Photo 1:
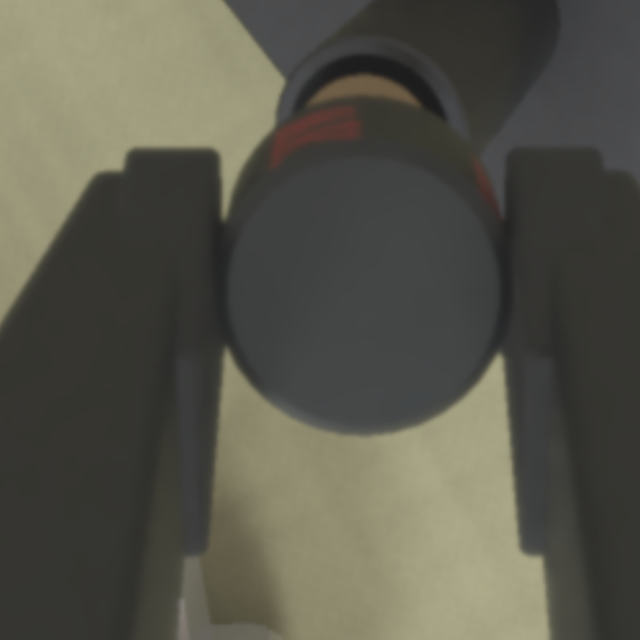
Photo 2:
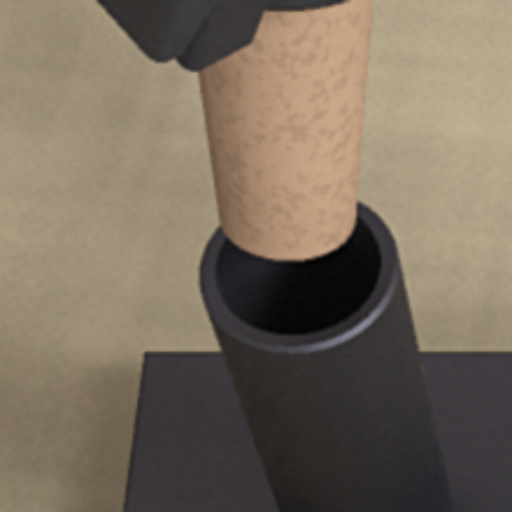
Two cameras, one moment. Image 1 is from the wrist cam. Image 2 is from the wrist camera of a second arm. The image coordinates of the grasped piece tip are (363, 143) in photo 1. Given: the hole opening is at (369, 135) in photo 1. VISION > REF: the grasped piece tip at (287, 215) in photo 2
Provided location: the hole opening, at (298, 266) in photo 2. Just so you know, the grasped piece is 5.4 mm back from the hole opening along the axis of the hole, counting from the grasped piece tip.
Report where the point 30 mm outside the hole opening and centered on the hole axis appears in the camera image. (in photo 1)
(261, 250)
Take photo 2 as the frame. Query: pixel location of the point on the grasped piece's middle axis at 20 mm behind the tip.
(281, 15)
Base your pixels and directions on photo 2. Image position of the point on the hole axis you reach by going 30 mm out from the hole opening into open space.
(230, 30)
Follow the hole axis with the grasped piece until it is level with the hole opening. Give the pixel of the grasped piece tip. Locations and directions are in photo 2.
(298, 253)
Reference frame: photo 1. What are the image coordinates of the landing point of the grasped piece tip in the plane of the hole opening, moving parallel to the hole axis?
(380, 125)
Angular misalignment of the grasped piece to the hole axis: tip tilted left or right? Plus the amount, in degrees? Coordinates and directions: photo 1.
Left, 15°
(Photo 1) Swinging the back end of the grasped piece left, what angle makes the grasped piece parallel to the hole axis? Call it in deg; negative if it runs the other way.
+15
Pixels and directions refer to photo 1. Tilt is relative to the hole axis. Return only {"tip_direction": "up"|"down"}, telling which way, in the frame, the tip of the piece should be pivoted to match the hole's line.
{"tip_direction": "up"}
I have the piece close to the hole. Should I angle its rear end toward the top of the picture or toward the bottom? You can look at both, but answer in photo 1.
Bottom
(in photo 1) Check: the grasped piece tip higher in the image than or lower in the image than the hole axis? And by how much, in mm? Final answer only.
Higher, 1 mm
